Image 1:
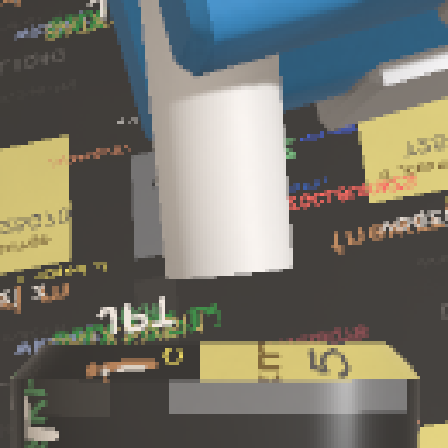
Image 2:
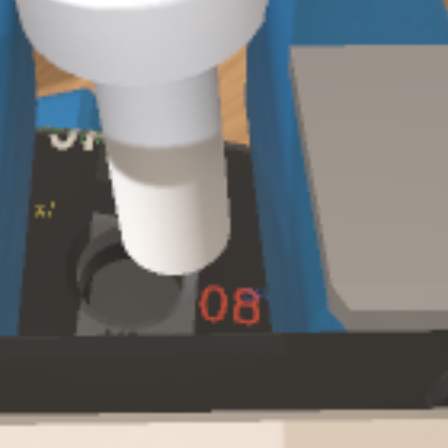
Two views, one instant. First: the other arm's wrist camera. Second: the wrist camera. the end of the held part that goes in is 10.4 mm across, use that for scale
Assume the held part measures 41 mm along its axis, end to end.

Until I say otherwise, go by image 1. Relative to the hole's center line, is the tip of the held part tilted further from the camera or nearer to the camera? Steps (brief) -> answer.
Tip at (229, 272)
10 mm back along its center line: (219, 143)
If it were straight, that would be at (230, 144)
The difference has a component of 1.8 px nearer to the camera
At about 1.91 px/mm, that's 1.8 / 1.91 = 0.9 mm
Its tail end leans asin(0.9 / 10) = 5° that way, so its tip points further from the camera
Final answer: further
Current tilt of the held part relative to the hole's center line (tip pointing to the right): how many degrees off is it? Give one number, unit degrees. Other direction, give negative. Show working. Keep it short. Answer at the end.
Tip at (229, 272)
10 mm back along its center line: (219, 143)
If it were straight, that would be at (230, 144)
The difference has a component of 10.9 px to the left
At about 12.48 px/mm, that's 10.9 / 12.48 = 0.9 mm
Its tail end leans asin(0.9 / 10) = 5° that way, so its tip points to the right
Final answer: +5
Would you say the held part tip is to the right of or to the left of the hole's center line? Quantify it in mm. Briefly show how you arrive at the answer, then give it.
Tip at (229, 272), hole at (249, 346)
Gap along the axis ≈ 5.9 mm
Pushed straight in, it lands at (229, 346)
Its miss has a component of 19.4 px to the left
Scale that way ≈ 12.31 px/mm
Offset = 19.4 / 12.31 = 1.6 mm
Final answer: left, 1.6 mm
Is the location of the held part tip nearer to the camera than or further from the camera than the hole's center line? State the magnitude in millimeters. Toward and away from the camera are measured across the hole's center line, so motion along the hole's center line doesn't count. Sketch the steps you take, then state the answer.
Image 1: tip at (229, 272), hole at (249, 346)
Image 2: tip at (175, 227), hole at (130, 267)
Let g be the gap along the axis, d the offset away from image 1's camera, and s the offset to the right in image 1
s ≈ -1.6 mm
In image 1 it looks 5.9 mm out along the axis: 1.0 g - 0.01 d = 5.9
In image 2 it looks 4.4 mm across the axis (right is positive): 0.99 d - 0.15 s = 4.4
Solving: g = 5.9 mm, d = 4.2 mm
Final answer: further, 4.2 mm
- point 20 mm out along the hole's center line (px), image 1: (250, 80)
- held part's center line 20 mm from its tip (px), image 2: (157, 91)
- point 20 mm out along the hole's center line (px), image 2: (127, 158)
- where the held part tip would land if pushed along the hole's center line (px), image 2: (174, 257)
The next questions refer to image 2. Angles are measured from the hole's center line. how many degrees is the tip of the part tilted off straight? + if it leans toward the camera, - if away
+6°
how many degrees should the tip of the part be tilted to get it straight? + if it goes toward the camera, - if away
-6°
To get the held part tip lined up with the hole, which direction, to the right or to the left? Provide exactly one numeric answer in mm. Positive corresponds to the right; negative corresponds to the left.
-4.4
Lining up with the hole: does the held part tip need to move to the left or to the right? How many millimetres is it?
left, 4.4 mm
